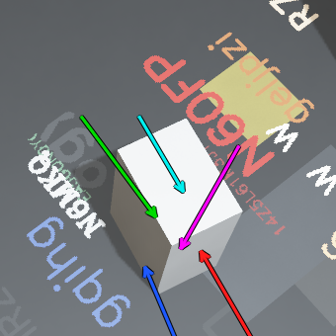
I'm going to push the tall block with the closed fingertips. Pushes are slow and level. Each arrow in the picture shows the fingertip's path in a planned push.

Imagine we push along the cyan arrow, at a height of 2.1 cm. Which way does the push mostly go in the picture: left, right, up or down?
down

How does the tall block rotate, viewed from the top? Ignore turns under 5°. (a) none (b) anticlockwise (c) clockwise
c
